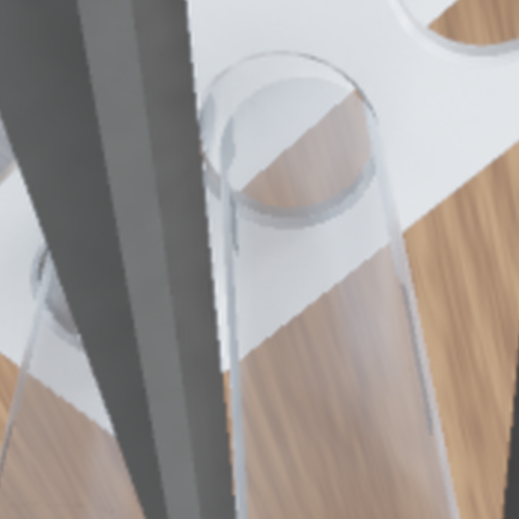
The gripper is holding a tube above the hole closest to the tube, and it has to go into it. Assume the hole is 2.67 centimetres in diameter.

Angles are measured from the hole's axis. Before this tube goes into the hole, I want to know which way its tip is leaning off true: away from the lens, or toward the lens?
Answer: Away from the lens

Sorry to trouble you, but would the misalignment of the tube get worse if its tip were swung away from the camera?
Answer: Yes

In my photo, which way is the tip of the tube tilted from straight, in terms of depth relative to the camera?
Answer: Away from the camera

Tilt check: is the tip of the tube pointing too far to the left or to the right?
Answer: left

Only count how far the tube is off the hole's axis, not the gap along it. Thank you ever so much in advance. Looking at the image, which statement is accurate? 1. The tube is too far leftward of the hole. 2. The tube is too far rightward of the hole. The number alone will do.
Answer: 2

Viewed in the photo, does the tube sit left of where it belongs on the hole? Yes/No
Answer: No
